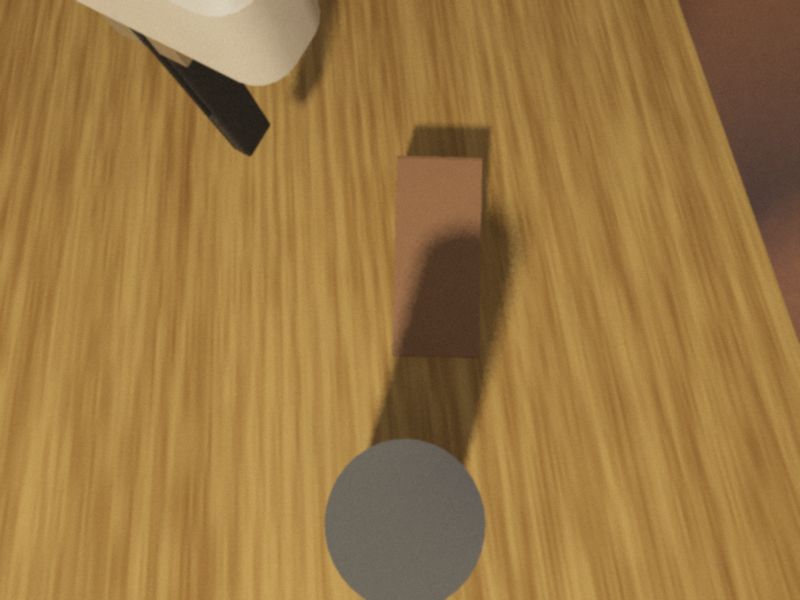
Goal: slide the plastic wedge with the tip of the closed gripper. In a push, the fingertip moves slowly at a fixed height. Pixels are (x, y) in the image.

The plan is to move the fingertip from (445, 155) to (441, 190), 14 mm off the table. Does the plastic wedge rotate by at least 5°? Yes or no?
No
